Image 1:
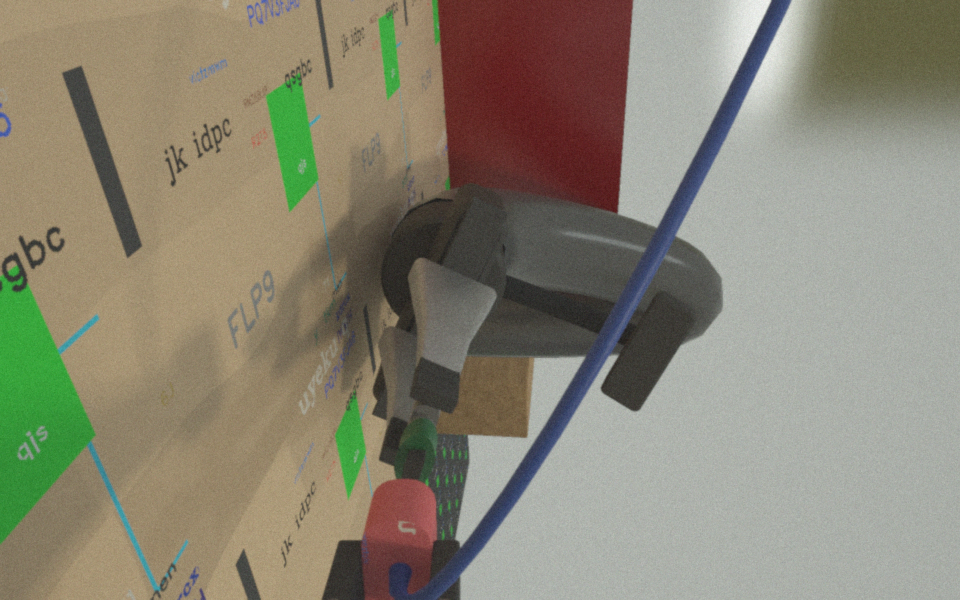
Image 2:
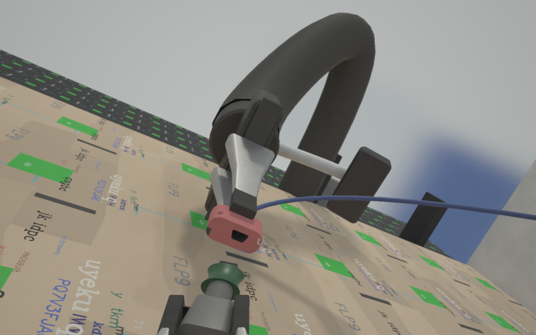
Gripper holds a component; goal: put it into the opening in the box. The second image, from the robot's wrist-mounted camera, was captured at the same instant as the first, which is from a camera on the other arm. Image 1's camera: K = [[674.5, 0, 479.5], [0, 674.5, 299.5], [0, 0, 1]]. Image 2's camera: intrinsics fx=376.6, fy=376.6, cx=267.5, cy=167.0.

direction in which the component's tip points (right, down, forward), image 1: [0.00, 0.21, -0.98]
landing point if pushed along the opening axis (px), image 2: (231, 236)

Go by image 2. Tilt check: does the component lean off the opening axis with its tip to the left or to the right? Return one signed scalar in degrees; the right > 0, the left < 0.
7.0

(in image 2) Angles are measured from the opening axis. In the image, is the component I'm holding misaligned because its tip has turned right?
Yes
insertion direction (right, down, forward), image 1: [0.00, 0.34, -0.94]

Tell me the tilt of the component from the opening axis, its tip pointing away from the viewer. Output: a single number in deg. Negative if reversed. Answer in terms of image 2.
2.6
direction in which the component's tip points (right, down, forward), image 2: [0.09, -0.29, 0.95]

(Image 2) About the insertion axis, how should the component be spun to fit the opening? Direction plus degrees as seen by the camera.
CW 16.5°

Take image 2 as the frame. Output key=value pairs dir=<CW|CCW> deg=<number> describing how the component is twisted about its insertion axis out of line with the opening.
dir=CCW deg=16.5
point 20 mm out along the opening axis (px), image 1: (414, 478)
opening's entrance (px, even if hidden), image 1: (407, 525)
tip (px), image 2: (228, 266)
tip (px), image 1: (412, 472)
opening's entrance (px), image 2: (238, 236)
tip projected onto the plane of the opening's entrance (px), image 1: (401, 537)
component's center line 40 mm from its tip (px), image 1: (423, 419)
